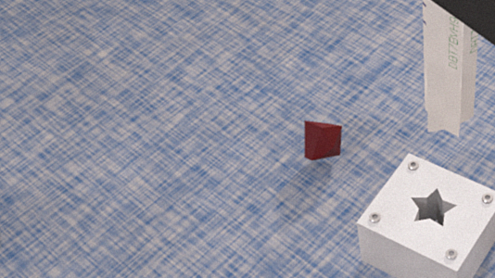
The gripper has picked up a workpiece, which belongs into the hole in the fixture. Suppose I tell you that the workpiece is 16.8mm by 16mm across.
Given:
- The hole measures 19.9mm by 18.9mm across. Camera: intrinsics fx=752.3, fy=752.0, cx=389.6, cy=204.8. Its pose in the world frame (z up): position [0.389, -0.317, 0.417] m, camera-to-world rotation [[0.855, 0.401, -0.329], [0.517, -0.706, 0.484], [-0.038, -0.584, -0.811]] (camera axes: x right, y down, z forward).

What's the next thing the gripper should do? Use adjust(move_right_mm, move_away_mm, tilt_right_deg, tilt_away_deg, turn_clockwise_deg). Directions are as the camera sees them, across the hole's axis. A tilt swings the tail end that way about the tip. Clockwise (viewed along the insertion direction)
adjust(-4.8, 8.4, 1, 1, -1)

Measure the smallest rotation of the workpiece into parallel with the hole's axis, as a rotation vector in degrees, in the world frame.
[-1, 0, 0]

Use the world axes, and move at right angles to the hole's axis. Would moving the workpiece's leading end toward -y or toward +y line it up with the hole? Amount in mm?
+y, 5.2 mm

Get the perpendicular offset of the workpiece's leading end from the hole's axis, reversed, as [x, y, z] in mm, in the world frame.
[-8.2, 5.2, 0.0]

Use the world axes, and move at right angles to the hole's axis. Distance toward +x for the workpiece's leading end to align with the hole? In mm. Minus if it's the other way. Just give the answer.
-8.2

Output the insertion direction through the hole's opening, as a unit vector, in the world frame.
[0.00, 0.00, -1.00]
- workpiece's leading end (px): [447, 118]
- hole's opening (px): [432, 207]
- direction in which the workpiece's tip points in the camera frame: [0.05, 0.57, 0.82]
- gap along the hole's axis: 64.0 mm
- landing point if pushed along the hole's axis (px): [443, 224]
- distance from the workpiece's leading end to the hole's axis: 9.7 mm
